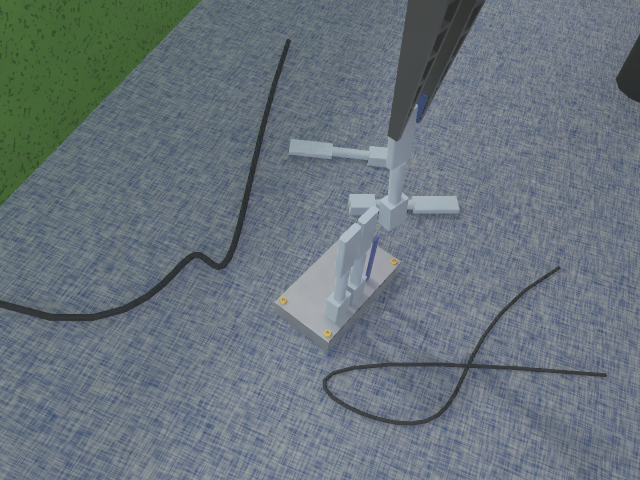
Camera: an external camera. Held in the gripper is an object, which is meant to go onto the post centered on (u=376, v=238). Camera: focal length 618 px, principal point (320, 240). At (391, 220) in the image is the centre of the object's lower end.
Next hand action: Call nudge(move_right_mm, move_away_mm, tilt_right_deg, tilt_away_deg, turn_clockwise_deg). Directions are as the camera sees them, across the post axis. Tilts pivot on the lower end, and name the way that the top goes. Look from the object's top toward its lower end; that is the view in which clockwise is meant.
nudge(-8.3, 4.3, 5, 2, -13)
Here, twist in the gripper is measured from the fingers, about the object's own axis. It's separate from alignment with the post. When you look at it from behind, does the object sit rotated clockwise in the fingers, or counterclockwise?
clockwise
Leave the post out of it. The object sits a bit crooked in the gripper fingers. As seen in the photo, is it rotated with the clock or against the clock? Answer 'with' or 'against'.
with
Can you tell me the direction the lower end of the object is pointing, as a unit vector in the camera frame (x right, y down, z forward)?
[0.02, 0.60, 0.80]
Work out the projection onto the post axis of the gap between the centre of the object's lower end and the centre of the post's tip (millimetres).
30.5
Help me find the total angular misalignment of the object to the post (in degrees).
5
